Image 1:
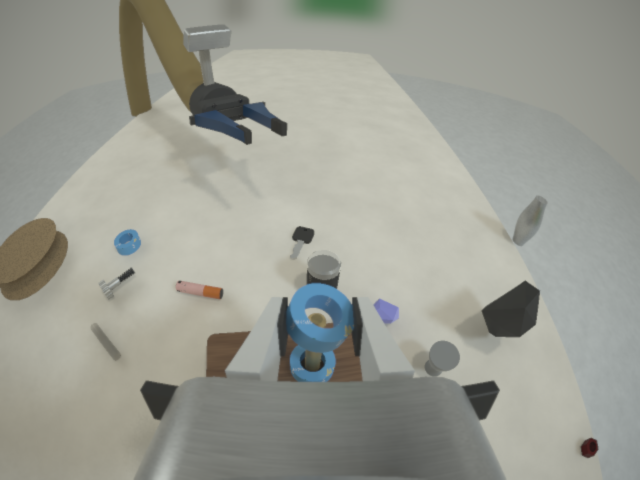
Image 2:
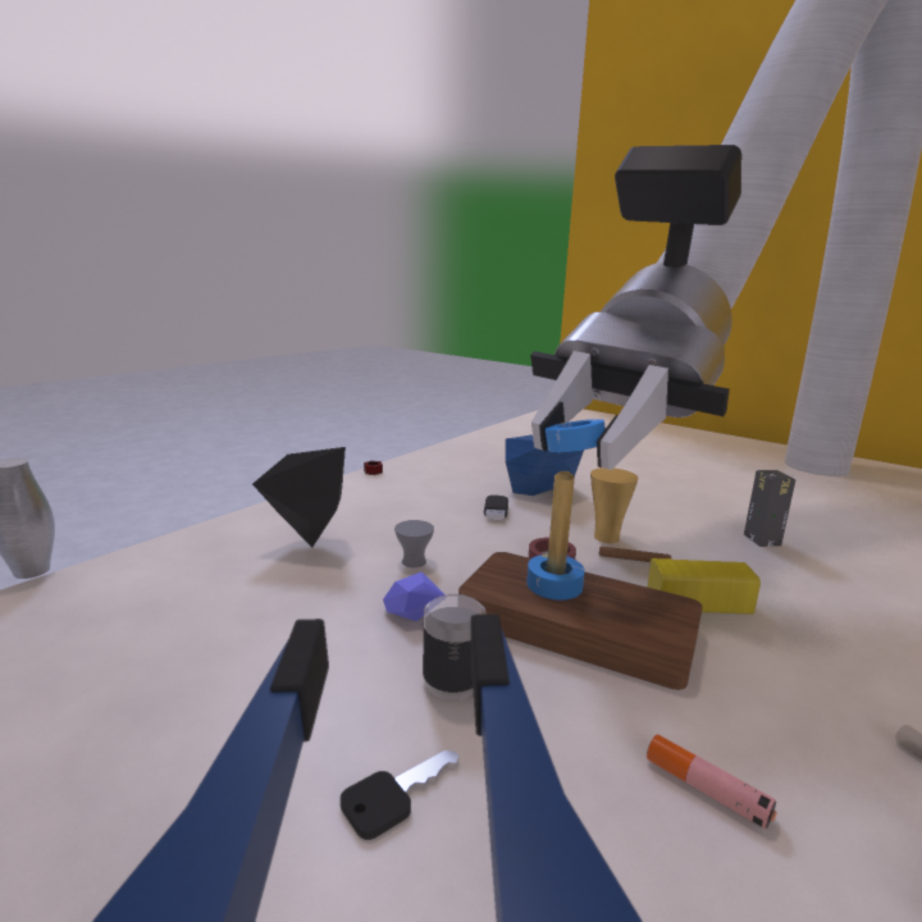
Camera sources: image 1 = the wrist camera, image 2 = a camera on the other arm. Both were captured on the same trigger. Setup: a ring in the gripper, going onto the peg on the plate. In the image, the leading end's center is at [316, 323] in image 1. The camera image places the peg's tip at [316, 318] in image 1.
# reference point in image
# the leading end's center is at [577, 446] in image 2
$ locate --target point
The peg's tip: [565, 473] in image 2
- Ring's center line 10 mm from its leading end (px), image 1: [323, 312]
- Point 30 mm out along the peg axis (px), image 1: [320, 283]
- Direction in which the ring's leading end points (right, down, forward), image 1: [-0.31, 0.68, 0.66]
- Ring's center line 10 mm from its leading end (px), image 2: [574, 427]
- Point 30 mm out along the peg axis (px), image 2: [570, 416]
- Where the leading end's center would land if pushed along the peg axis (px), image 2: [575, 468]
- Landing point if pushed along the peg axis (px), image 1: [314, 336]

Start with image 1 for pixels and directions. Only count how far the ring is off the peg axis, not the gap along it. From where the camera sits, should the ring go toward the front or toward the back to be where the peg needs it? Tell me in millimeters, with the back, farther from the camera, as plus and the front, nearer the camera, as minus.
+10.2 mm

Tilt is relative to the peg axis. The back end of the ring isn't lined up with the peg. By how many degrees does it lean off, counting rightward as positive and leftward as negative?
+15°

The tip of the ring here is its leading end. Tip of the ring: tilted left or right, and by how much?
Left by 15°
